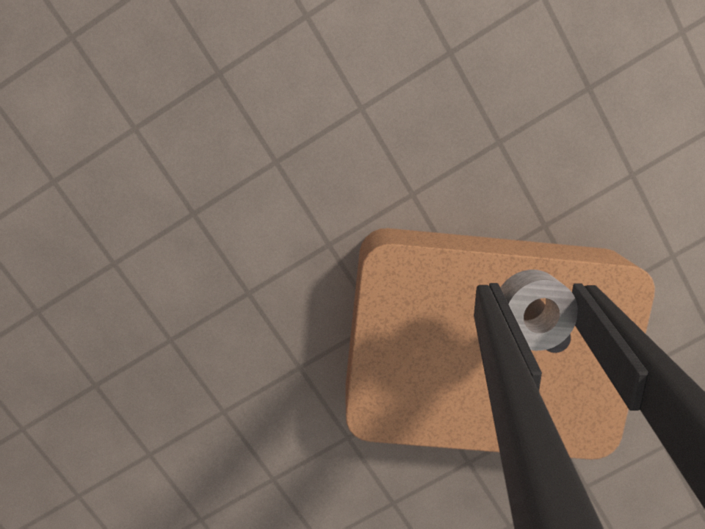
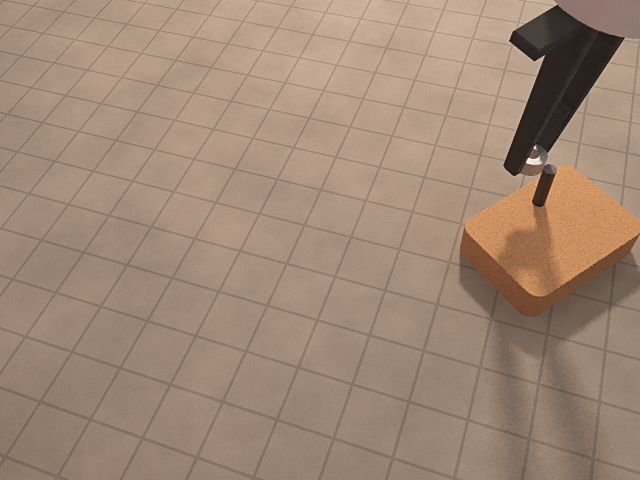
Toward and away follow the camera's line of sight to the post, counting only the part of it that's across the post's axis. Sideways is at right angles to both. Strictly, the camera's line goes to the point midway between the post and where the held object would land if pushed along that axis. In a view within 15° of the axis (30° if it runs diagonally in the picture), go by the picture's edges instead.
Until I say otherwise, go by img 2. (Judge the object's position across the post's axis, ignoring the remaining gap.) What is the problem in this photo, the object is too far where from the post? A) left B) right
A
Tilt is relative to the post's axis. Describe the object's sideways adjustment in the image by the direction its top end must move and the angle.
Left, 3°
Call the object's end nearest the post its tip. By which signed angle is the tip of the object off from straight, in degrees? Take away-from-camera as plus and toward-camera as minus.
-4°
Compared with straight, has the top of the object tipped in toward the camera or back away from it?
It has tipped 4 degrees back away from the camera.
